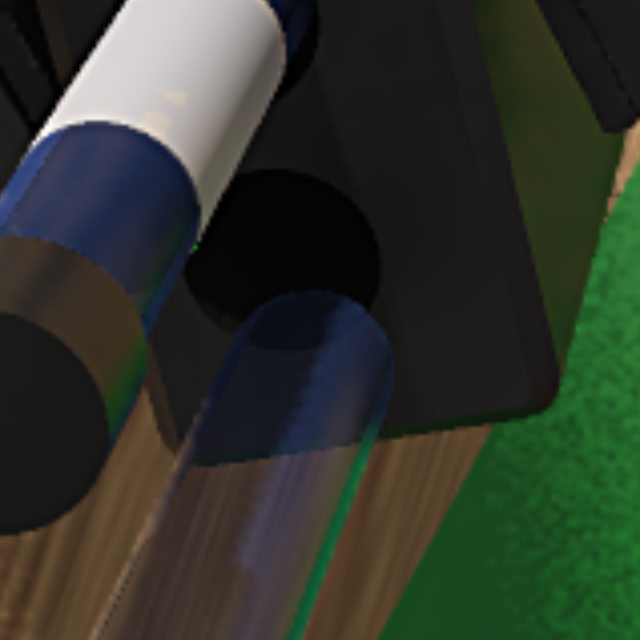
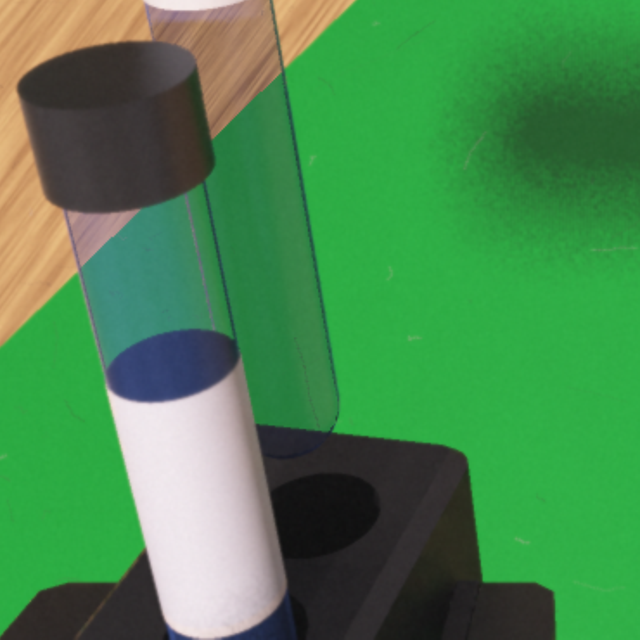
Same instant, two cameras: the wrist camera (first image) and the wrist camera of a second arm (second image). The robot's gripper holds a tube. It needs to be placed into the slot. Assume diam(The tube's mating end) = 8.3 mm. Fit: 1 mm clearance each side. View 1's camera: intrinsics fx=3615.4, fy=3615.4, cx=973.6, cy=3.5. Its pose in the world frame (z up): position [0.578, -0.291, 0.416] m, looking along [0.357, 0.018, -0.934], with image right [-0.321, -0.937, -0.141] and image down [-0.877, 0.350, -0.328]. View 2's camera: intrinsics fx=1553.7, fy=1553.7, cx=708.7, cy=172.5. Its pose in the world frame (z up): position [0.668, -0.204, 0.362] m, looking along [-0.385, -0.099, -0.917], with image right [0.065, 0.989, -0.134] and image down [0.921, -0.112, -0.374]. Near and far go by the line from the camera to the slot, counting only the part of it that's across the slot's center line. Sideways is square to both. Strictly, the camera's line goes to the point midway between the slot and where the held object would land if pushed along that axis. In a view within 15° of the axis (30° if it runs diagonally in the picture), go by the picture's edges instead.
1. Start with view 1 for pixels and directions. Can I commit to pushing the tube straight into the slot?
Not yet. Move the tube 0.0036 m left and 0.0009 m towards the camera. Then guide it straight in.
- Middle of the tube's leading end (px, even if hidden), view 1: (325, 338)
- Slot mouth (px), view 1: (281, 261)
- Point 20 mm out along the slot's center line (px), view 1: (197, 443)
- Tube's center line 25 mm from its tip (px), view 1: (220, 585)
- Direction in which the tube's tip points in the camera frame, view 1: [0.02, -0.35, 0.94]
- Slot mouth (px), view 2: (314, 514)
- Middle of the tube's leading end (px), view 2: (293, 446)
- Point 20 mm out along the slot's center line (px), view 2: (274, 298)
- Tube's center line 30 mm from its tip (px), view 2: (228, 104)
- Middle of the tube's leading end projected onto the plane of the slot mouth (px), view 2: (301, 488)
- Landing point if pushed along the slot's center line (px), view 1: (339, 302)
